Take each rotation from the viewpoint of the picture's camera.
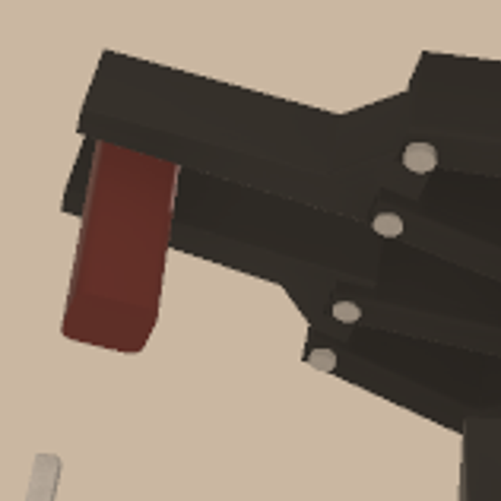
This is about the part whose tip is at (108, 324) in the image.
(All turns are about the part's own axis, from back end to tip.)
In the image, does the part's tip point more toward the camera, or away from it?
Toward
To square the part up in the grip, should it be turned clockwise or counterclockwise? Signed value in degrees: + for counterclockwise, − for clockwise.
4.9
